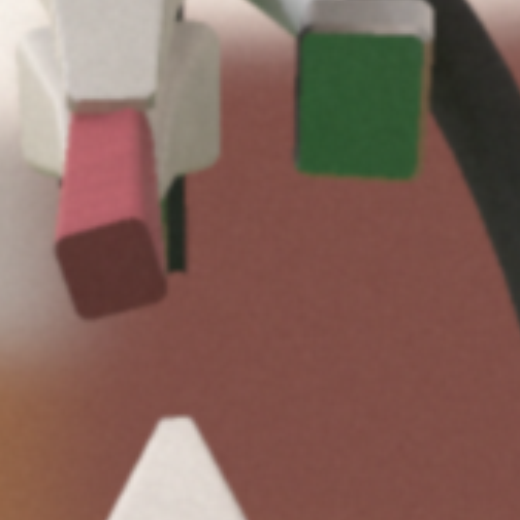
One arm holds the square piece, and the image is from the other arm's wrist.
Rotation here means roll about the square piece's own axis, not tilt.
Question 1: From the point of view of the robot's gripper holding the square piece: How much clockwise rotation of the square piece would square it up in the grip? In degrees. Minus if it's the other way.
-16
